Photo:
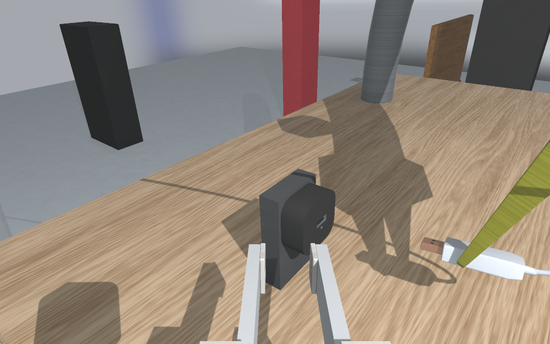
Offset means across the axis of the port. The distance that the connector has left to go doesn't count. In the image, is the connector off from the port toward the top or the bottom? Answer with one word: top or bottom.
top

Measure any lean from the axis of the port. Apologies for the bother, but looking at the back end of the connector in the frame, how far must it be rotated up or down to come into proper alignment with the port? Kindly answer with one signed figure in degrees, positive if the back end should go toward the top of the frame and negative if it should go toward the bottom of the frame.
-6°

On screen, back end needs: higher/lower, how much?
Lower, 6°

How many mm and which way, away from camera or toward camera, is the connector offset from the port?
11.0 mm away from the camera.
